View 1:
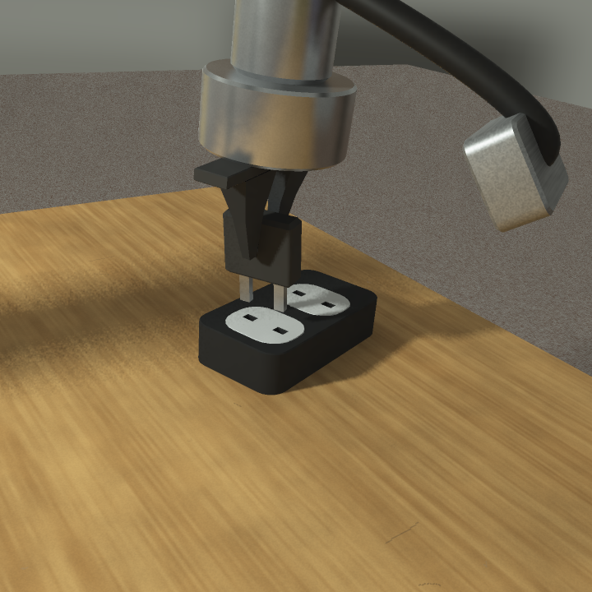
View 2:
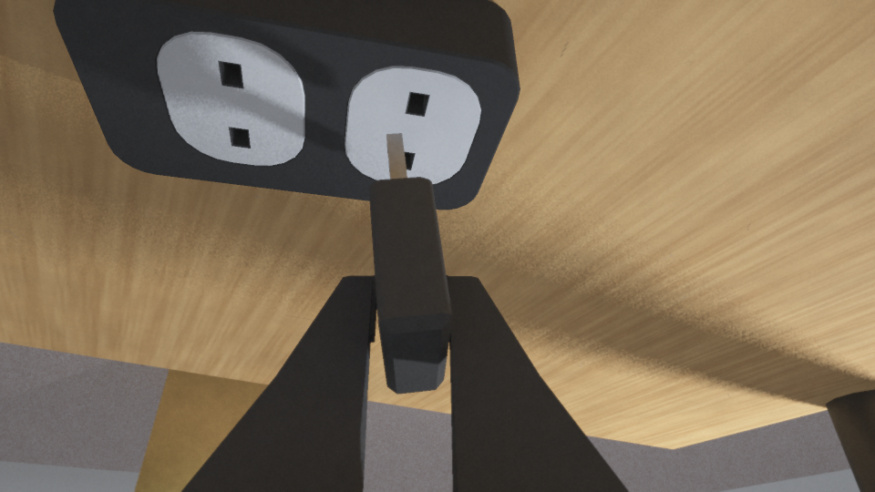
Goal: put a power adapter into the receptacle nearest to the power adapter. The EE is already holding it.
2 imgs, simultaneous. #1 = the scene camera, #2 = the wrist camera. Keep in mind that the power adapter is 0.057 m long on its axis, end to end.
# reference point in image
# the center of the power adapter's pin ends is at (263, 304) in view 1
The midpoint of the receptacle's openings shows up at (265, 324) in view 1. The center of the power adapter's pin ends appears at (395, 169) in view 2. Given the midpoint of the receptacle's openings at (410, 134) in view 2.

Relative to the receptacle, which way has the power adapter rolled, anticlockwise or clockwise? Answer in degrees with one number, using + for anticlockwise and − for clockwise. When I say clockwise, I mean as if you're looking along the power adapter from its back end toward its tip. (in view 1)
10
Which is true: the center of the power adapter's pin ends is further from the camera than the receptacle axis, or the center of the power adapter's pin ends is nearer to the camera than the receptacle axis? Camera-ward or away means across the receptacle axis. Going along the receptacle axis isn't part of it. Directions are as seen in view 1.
Further
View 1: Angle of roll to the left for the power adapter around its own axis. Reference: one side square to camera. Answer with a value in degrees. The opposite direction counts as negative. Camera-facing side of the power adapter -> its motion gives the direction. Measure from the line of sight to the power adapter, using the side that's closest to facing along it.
30
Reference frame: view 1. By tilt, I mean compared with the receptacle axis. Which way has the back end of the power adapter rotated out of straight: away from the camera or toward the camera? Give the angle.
Toward the camera, 6°
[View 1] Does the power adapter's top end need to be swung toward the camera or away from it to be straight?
The top end needs to be swung away from the camera.
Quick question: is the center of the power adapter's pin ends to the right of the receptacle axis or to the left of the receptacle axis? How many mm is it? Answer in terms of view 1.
1.8 mm left
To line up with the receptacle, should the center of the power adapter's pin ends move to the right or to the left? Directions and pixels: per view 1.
Right
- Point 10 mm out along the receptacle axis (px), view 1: (266, 308)
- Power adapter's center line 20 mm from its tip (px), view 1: (262, 274)
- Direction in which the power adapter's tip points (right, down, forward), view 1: [-0.01, 0.86, 0.52]
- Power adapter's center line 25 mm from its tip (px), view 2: (403, 244)
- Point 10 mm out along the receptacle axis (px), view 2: (409, 161)
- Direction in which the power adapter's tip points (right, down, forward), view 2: [-0.12, -0.84, 0.53]
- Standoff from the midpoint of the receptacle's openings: 9.4 mm
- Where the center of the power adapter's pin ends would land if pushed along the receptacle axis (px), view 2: (397, 144)
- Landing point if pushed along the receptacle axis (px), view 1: (262, 319)
